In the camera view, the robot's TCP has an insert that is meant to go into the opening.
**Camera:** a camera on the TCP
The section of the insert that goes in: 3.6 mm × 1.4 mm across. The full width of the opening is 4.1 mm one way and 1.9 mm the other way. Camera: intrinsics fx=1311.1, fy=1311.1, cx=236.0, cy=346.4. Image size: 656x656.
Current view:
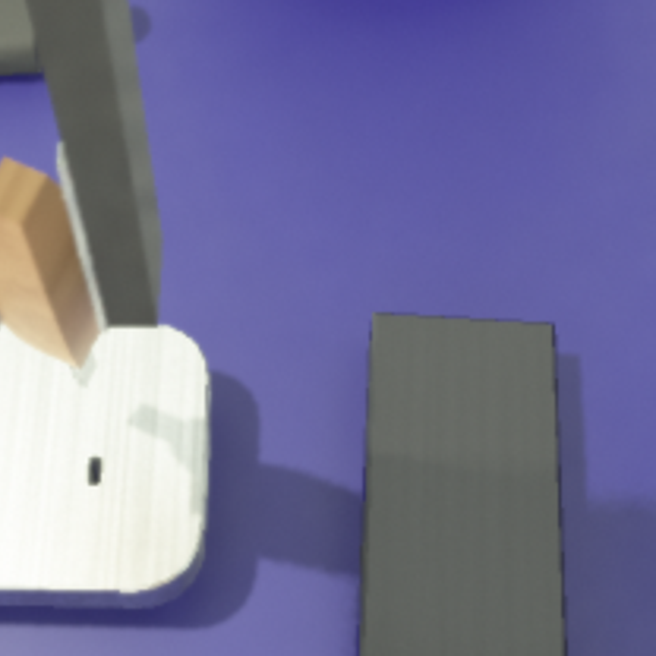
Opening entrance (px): [94, 470]
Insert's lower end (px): [87, 374]
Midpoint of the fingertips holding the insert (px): [54, 288]
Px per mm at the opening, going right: 8.1
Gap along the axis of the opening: 10.0 mm
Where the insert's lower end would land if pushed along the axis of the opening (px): [96, 410]

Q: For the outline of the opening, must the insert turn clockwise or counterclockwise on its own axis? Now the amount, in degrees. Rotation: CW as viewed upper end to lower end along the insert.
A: Unclear from this view: probably between 3° counterclockwise and 32° counterclockwise. A closer look or another angle would help.

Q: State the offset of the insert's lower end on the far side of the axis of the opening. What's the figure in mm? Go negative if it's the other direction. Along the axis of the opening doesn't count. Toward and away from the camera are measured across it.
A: 8.0

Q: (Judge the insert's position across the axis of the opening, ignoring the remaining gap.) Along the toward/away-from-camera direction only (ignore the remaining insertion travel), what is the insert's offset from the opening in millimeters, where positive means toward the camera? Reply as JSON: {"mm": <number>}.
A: {"mm": -8.0}

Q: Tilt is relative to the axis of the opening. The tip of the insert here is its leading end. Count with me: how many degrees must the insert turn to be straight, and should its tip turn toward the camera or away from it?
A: 11 degrees, toward the camera.

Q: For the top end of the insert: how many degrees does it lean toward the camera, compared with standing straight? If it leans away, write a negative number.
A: +11°

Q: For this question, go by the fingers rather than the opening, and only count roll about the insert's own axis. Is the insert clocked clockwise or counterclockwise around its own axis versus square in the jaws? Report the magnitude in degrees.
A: Unclear from this view: somewhere between 30° clockwise and 1° clockwise. A closer look or another angle would help.
